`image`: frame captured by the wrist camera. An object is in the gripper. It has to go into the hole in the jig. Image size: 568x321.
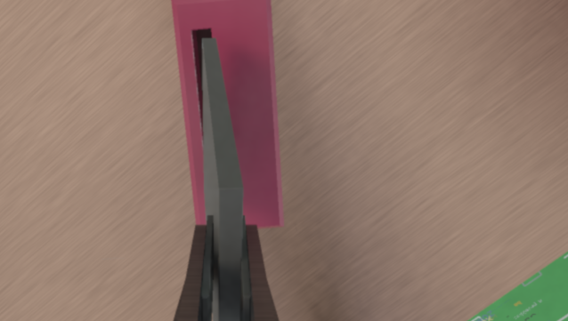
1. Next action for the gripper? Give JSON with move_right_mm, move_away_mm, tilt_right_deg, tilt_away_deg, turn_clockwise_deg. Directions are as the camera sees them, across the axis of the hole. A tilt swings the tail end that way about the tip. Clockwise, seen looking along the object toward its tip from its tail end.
{"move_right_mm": 0.0, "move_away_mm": -0.3, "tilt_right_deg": -3, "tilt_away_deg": -7, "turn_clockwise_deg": -5}
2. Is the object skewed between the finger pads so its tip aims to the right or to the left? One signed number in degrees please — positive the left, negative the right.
4
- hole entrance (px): (209, 113)
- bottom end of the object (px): (209, 117)
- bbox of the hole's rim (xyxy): [191, 28, 225, 190]
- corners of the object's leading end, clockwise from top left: (202, 37), (215, 37), (216, 188), (203, 189)
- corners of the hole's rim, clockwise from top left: (191, 30), (211, 28), (225, 188), (207, 190)
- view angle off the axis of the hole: 18°
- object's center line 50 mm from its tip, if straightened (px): (209, 176)
